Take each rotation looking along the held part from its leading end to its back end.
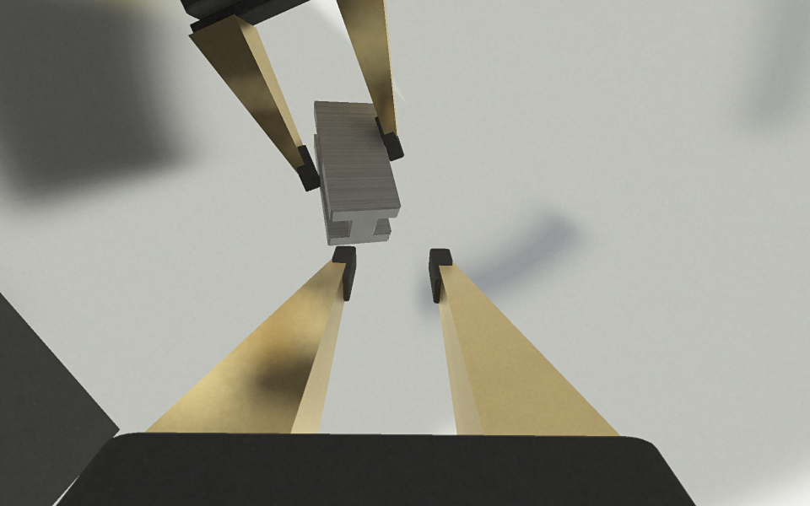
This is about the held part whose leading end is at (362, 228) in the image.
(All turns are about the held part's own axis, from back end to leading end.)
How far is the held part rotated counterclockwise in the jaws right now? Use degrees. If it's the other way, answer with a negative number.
-29
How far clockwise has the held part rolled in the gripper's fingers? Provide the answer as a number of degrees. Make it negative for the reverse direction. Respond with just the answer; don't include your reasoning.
+29
